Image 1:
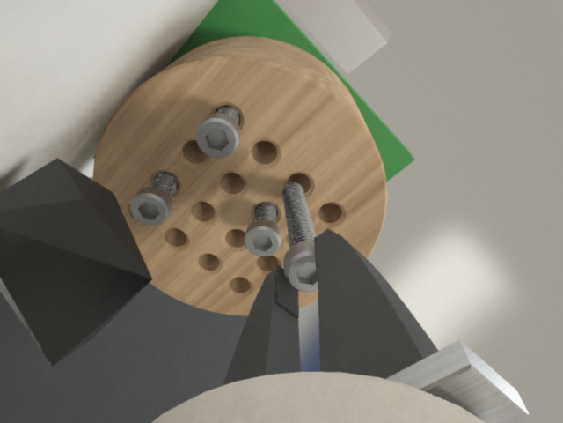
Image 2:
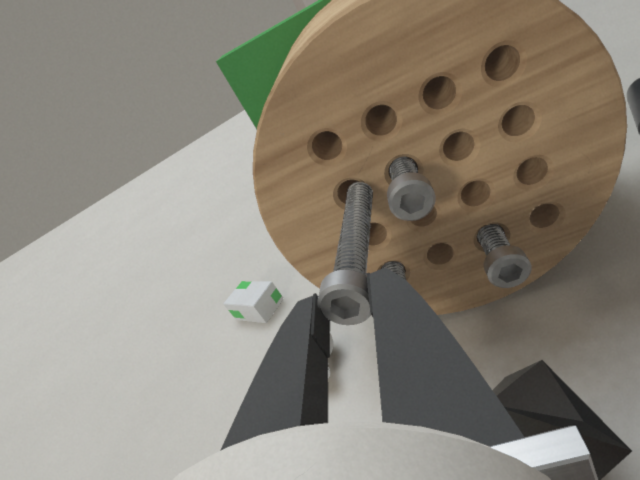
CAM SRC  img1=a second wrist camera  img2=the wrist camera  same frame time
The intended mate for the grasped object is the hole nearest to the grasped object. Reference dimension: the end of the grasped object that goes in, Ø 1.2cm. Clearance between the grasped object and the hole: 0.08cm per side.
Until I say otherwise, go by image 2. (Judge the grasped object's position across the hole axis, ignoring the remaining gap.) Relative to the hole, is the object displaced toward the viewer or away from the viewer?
Toward the viewer
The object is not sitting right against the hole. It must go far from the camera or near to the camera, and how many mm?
Far from the camera, by 2 mm.
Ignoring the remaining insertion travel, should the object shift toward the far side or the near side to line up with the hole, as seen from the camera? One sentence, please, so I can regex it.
It should shift toward the far side.
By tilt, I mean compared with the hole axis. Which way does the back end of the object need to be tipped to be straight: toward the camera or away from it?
The back end needs to be tipped toward the camera.
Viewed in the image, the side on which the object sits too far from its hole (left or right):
Right
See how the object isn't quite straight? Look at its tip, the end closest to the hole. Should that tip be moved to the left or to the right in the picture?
Left
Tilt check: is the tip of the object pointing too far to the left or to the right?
right
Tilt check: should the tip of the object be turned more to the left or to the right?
left
